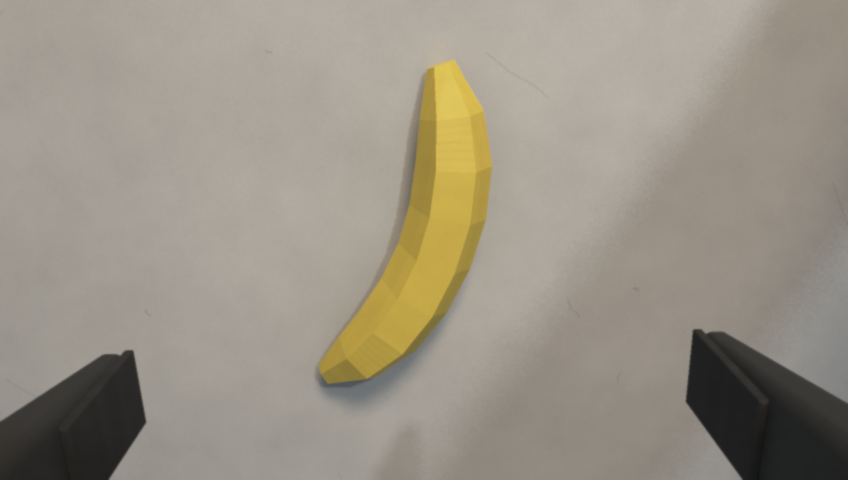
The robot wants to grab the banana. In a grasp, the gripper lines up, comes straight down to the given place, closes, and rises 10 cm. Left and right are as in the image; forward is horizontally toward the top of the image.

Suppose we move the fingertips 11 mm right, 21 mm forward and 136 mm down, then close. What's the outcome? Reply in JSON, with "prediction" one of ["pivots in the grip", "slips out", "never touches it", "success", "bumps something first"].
{"prediction": "success"}

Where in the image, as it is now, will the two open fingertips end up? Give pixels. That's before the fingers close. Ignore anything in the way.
[300, 152] and [583, 142]
